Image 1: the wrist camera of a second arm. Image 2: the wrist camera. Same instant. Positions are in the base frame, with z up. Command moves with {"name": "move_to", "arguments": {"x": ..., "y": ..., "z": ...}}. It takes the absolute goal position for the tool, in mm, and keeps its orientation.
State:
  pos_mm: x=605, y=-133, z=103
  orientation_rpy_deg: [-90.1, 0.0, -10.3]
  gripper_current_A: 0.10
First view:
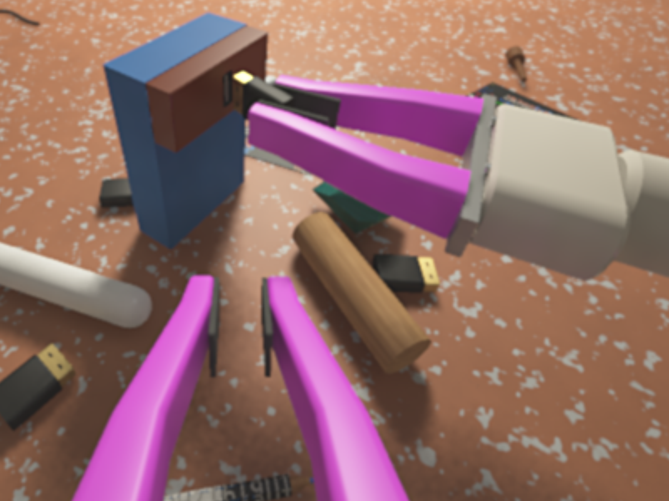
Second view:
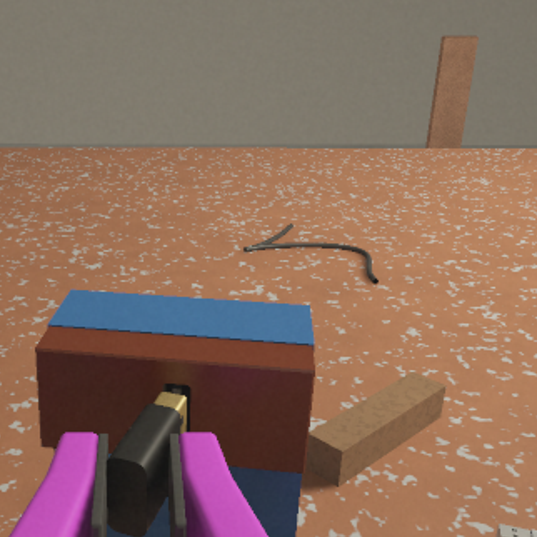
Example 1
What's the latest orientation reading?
[-90.1, 0.0, -10.3]
